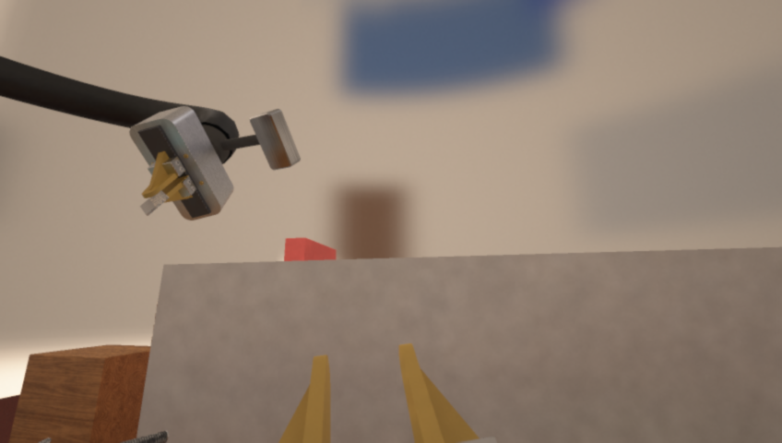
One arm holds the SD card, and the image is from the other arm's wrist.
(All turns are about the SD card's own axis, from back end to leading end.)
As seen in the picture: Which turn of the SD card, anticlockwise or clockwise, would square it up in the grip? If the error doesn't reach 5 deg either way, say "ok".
Clockwise
